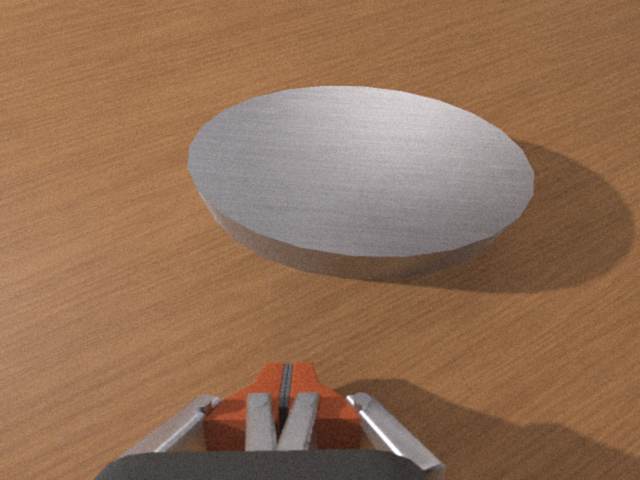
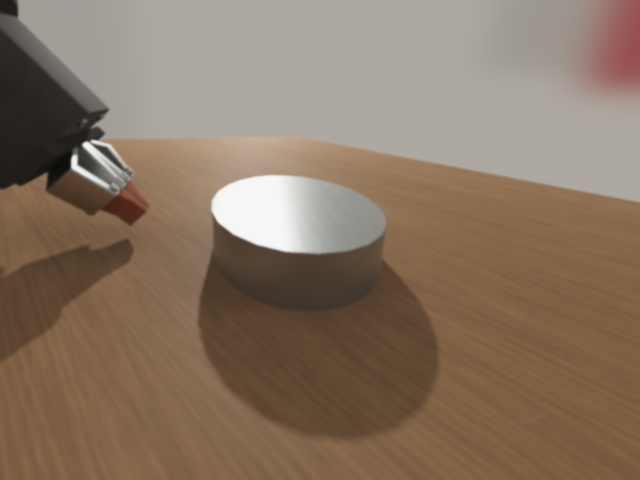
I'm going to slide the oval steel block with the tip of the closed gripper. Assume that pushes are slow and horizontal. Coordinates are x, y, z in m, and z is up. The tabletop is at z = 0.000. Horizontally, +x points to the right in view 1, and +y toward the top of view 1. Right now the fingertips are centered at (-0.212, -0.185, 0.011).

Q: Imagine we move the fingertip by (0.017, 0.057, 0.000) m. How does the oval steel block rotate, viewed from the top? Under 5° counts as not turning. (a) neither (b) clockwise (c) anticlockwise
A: a
